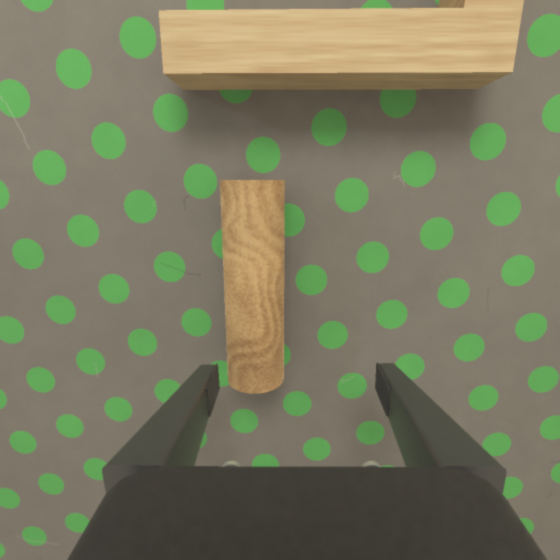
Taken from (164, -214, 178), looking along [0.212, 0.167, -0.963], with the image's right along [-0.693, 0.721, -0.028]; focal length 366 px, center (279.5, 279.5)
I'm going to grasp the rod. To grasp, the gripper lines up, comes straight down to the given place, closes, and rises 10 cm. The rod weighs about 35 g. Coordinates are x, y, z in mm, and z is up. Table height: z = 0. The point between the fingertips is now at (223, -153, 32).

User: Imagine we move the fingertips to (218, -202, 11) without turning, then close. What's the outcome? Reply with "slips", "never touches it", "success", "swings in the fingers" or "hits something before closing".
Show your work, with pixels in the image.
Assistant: Open fingertips: (157, 280) and (303, 278)
Their height above the table: 11 mm
Way in: clear.
The fingers overlap it by 17 mm from their tips.
Width at the pads: 28 mm
Once gripped, the pads press on it head-on.
Weight: about 35 g
Center of mass: (254, 286), 2 mm horizontally from the middle of where it's gripped
The pads can hold that.
Answer: success

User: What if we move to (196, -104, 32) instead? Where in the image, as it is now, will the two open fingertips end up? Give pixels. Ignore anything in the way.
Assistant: (338, 403) and (494, 403)

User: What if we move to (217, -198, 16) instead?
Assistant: (162, 288) and (312, 286)

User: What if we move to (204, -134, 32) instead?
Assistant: (278, 375) and (437, 374)
